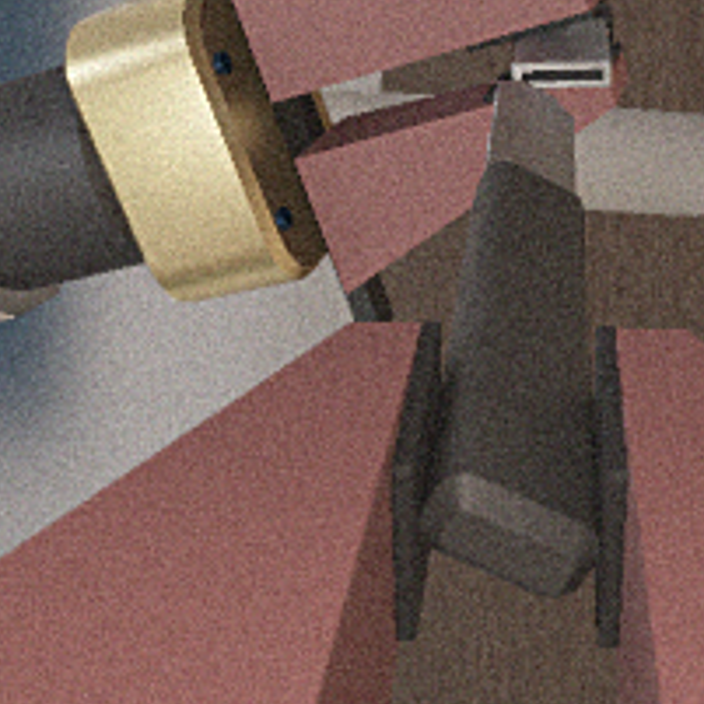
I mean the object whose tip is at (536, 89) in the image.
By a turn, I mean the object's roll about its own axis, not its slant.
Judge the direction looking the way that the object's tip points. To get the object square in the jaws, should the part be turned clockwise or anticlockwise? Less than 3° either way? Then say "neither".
Anticlockwise
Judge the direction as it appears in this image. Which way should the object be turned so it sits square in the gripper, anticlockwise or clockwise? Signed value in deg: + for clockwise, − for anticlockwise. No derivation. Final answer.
-26
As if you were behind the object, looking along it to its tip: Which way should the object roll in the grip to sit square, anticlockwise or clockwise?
Anticlockwise
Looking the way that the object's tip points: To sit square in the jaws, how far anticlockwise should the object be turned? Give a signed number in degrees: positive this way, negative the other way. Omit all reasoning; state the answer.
26
